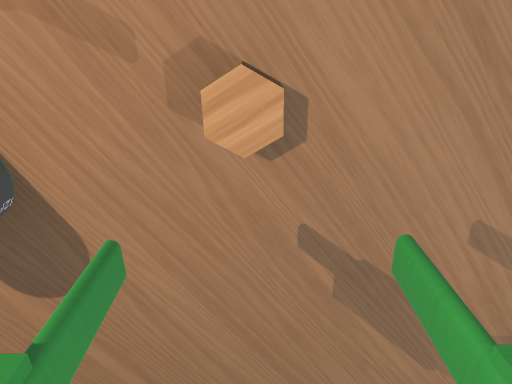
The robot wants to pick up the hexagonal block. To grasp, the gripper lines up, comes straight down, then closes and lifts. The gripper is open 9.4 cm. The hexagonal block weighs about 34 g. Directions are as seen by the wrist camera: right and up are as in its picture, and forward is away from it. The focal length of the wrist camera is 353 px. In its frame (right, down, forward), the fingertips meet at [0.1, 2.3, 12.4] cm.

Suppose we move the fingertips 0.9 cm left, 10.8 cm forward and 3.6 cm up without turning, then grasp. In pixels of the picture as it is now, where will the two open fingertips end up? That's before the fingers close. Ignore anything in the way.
[172, 173] and [314, 170]

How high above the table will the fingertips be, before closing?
1.8 cm

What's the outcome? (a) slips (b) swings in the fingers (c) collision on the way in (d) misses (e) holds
d
